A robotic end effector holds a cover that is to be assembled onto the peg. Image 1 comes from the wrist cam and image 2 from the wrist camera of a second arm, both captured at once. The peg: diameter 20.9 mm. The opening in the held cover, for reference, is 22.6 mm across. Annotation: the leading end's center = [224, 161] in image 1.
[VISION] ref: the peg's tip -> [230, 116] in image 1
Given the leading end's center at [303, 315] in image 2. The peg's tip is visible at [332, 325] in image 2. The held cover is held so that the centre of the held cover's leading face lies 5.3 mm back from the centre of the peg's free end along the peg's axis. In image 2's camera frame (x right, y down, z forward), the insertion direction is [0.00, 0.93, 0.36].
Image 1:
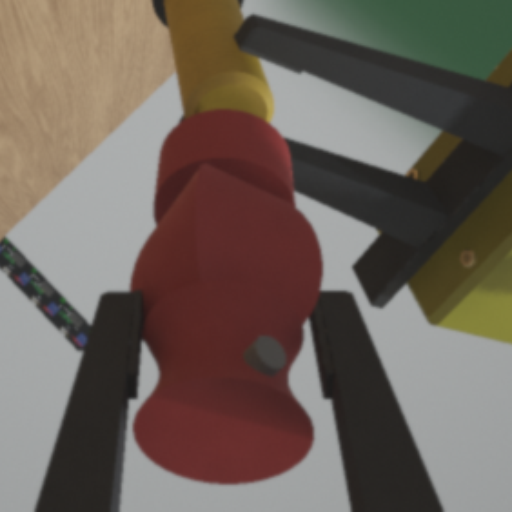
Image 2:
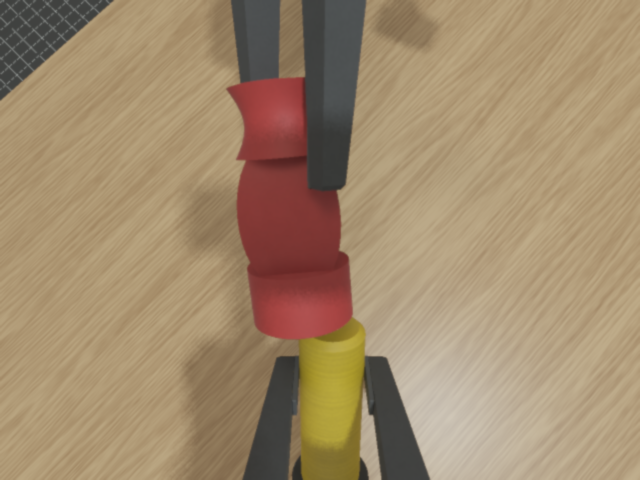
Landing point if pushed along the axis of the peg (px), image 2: [304, 330]

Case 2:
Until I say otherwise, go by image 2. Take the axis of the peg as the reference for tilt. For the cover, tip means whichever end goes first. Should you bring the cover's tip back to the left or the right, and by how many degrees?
The left, 5°

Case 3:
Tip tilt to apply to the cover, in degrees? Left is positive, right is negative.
+5°

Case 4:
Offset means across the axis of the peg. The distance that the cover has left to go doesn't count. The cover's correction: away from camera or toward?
Away from the camera.

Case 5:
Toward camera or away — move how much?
2.5 mm away from the camera.
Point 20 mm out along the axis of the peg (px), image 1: [245, 172]
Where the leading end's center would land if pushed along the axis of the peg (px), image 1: [221, 147]
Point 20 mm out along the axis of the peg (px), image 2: [332, 267]

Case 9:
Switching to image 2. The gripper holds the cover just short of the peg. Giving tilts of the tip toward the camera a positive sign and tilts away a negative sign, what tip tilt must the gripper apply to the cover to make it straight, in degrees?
-7°

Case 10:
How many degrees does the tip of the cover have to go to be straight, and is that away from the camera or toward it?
7°, away from the camera
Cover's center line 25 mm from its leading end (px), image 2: [295, 234]

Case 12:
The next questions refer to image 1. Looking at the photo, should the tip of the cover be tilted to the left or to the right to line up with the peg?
To the left.
